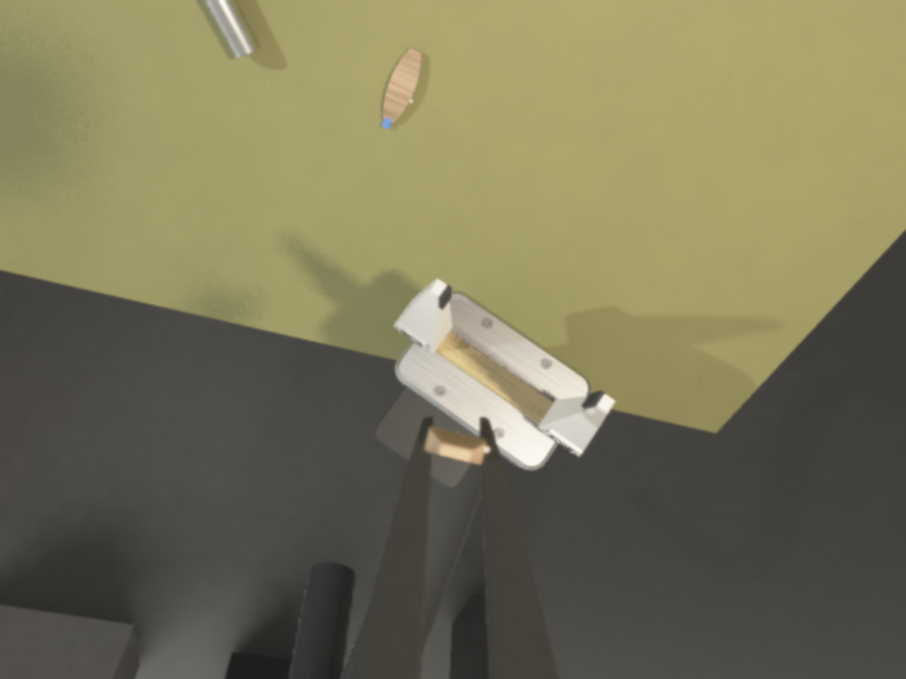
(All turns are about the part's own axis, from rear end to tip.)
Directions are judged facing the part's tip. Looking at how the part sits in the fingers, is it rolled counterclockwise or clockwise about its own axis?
Counterclockwise
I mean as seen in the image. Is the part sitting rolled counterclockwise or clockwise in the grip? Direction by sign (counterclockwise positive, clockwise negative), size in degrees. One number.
-13
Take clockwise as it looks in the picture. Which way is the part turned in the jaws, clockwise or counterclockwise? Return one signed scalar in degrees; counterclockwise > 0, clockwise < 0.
-13
